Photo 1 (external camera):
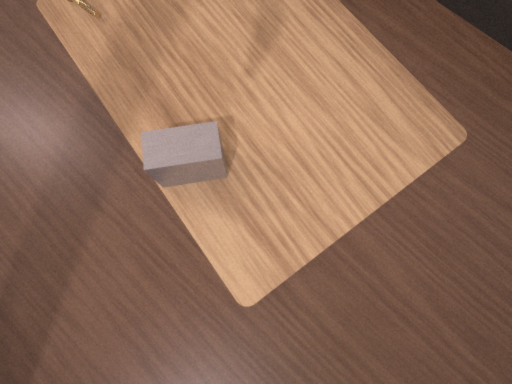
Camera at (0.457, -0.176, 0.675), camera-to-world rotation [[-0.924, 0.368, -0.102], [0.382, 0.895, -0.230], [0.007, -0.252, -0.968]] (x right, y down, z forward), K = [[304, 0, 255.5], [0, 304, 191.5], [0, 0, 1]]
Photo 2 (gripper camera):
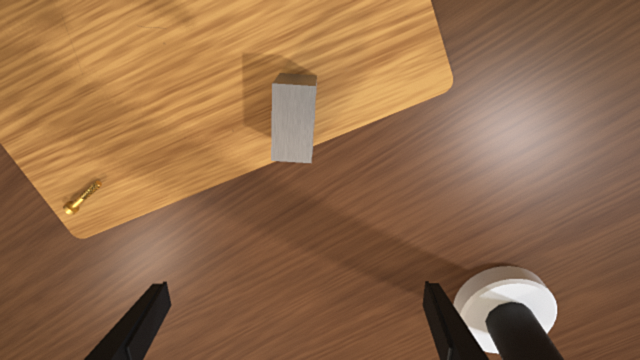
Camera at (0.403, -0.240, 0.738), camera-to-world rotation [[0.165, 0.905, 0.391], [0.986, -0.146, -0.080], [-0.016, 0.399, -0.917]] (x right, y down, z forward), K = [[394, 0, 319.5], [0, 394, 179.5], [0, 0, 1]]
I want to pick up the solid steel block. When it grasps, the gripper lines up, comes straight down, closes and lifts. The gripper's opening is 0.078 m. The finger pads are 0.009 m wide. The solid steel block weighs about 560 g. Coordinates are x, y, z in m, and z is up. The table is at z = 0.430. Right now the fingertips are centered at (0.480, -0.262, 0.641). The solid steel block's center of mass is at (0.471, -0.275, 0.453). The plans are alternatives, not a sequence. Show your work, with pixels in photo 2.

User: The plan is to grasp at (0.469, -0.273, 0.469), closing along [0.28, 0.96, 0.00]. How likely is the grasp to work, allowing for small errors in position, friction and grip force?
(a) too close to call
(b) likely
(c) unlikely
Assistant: Open fingertips: (239, 112) and (350, 125)
Their height above the table: 0.039 m
Way in: clear.
The fingers overlap it by 0.007 m from their tips.
Width at the pads: 0.028 m
Once gripped, the pads press on it head-on.
Weight: about 560 g
Center of mass: (295, 116), 0.003 m horizontally from the middle of where it's gripped
The pads can hold that.
Answer: b

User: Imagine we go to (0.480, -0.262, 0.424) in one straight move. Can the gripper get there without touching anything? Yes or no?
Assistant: Path of the gripper's tip: (295, 293) to (314, 116)
Height above the table: 0.211 m to -0.006 m
After 0.212 m, a finger hits the table at (364, 111).
Answer: No

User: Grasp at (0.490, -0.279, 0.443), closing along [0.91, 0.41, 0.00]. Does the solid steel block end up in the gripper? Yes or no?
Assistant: Open fingertips: (265, 95) and (322, 175)
Their height above the table: 0.013 m
Way in: clear.
The fingers overlap it by 0.033 m from their tips.
They meet a corner or a slope.
That's too steep for friction to hold.
Answer: No
